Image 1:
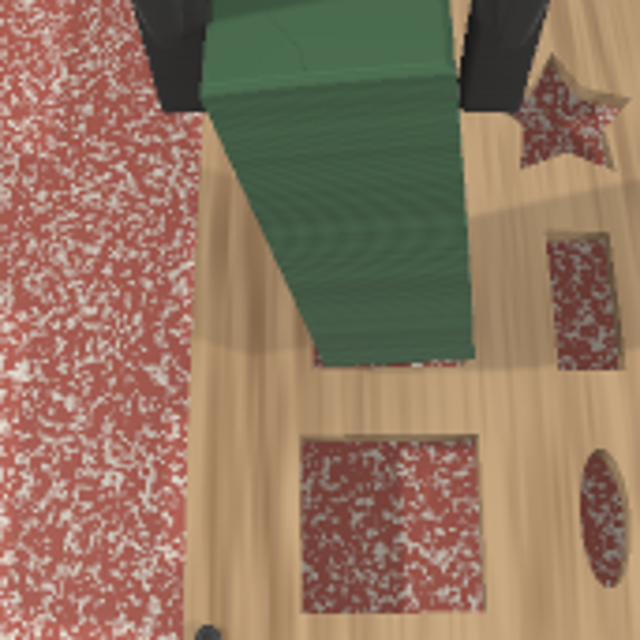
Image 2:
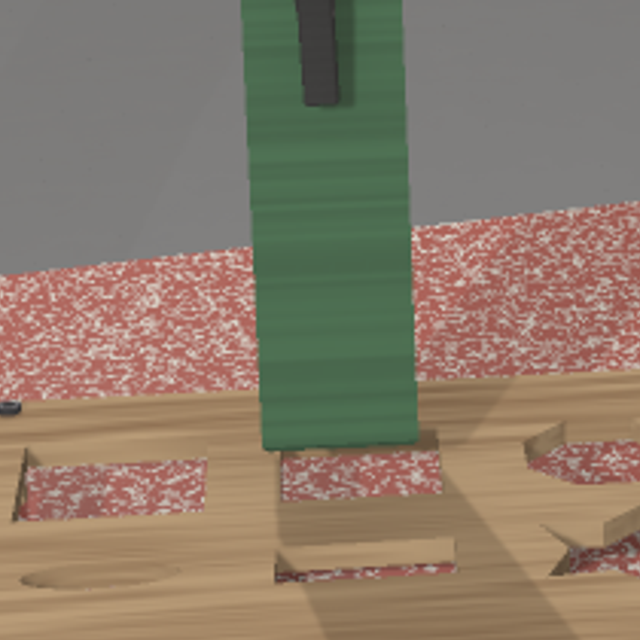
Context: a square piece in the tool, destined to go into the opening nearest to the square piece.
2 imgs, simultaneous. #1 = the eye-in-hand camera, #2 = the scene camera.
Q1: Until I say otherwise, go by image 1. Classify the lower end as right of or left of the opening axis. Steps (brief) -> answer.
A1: Lower end at (398, 297), opening at (385, 298)
Gap along the axis ≈ 9.3 mm
Pushed straight in, it lands at (396, 313)
Its miss has a component of 12.5 px right
Scale that way ≈ 4.33 px/mm
Offset = 12.5 / 4.33 = 2.9 mm
=> right
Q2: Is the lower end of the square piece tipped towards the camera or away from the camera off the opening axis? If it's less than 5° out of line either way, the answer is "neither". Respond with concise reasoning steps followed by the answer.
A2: If it were straight, the square piece would be seen about 25° from end-on
It's seen about 25° from end-on
Its top leans 25 - 25 = 0°
=> neither
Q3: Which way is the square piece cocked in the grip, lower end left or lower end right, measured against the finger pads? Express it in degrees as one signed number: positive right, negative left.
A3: 8
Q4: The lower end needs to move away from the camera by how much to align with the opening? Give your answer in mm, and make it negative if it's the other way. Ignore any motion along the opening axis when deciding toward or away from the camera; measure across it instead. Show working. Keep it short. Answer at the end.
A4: Image 1: lower end at (398, 297), opening at (385, 298)
Image 2: lower end at (341, 429), opening at (360, 463)
Let g be the gap along the axis, d the offset away from image 1's camera, and s the offset to the right in image 1
s ≈ 2.9 mm
In image 1 it looks 0.6 mm out along the axis: 0.42 g + 0.91 d - 0.01 s = 0.6
In image 2 it looks 7.5 mm out along the axis: 0.91 g - 0.05 d - 0.4 s = 7.5
Solving: g = 9.3 mm, d = -3.6 mm
=> 3.6
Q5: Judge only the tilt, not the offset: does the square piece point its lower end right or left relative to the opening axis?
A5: right
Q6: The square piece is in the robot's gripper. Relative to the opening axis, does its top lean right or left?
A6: left
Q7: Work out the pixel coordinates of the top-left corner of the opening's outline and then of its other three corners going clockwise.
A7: (311, 234), (454, 233), (462, 366), (311, 368)
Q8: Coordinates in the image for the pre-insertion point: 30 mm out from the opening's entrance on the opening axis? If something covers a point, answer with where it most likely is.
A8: (391, 238)
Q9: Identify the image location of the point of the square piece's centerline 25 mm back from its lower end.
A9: (386, 245)
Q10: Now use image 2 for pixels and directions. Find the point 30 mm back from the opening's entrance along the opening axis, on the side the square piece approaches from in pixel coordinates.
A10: (355, 334)
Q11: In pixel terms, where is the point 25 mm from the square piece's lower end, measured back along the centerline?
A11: (336, 315)
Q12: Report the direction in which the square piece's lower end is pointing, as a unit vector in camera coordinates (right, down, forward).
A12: [0.02, 0.98, 0.18]
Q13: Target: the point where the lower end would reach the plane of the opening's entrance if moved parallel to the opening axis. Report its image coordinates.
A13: (342, 469)
